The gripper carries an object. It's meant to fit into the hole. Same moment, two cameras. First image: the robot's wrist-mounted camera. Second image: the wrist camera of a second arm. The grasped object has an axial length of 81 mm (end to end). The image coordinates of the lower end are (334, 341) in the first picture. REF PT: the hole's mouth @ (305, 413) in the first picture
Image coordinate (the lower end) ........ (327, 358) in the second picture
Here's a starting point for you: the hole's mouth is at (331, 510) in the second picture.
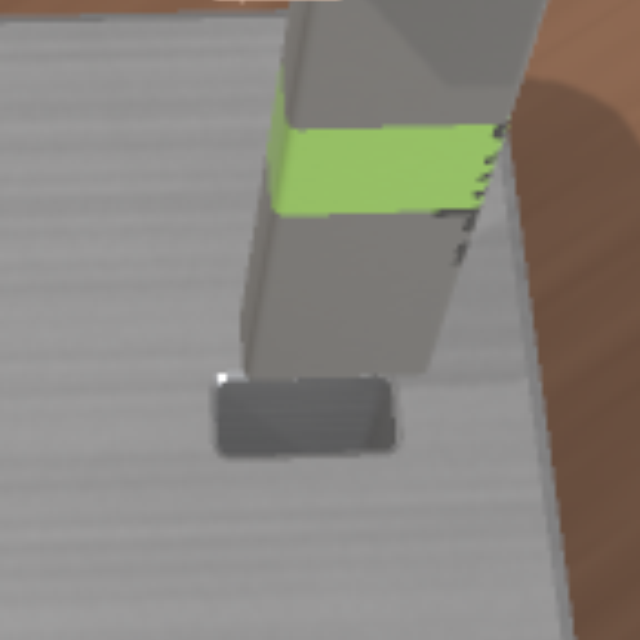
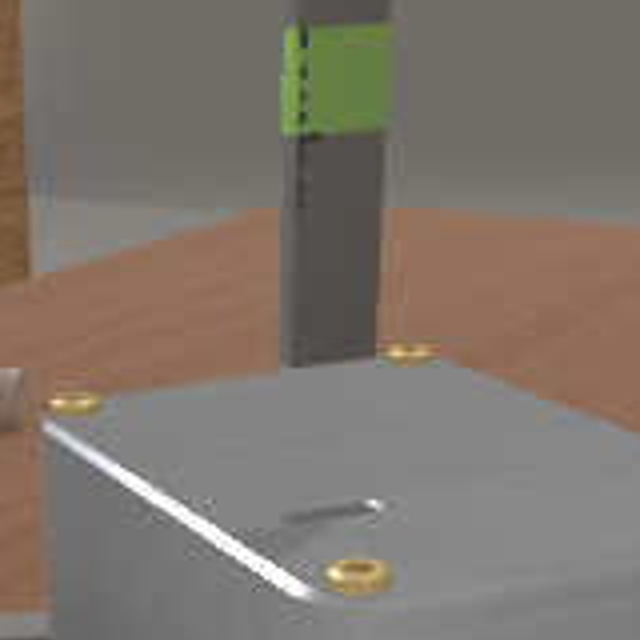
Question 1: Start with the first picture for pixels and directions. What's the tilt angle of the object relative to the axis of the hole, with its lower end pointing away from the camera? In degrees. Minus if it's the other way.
0

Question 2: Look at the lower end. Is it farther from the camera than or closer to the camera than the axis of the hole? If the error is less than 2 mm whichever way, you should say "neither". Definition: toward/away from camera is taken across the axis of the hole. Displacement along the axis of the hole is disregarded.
neither

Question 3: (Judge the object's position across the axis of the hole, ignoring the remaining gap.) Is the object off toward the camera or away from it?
toward

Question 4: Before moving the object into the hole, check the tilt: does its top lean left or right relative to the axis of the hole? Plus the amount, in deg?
0°

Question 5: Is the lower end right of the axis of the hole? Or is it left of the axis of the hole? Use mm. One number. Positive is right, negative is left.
0.5

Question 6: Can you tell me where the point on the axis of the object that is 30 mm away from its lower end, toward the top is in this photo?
(390, 106)

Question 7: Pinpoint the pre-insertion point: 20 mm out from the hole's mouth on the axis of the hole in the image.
(337, 287)

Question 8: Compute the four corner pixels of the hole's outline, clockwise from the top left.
(214, 379), (391, 373), (398, 448), (218, 454)

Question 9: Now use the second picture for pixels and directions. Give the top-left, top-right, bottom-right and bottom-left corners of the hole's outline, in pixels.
(277, 512), (363, 497), (384, 508), (297, 524)

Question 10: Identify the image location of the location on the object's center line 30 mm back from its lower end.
(336, 48)

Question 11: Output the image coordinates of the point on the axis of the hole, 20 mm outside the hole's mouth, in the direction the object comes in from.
(335, 322)

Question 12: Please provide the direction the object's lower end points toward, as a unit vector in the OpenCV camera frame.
[0.03, 0.91, 0.42]

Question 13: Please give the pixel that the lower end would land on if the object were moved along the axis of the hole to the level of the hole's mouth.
(323, 507)

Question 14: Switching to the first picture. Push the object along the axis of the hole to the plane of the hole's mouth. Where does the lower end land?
(309, 437)

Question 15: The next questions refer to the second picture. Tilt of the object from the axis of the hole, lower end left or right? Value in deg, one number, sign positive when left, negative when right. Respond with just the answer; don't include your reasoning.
0
